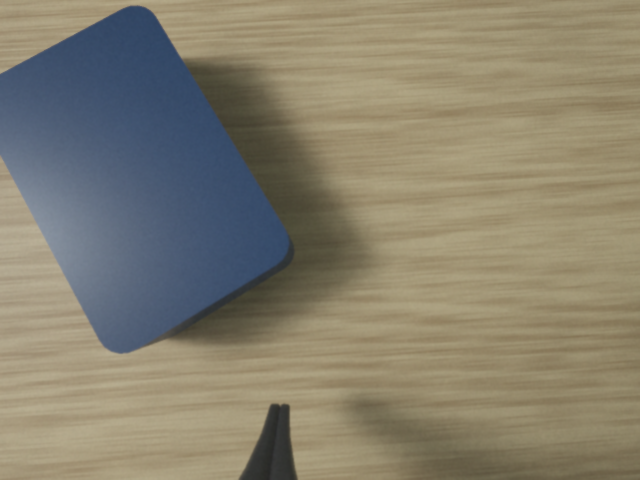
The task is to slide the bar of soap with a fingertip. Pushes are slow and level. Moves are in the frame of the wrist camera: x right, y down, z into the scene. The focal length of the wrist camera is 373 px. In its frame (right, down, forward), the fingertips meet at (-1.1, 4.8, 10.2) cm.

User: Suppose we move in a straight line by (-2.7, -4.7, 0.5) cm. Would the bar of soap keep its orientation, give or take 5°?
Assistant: Yes.

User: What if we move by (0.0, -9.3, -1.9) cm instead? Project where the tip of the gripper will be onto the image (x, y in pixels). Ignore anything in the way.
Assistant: (271, 36)

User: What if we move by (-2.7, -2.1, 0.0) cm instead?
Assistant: (181, 336)

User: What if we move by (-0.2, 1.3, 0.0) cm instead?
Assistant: (272, 462)
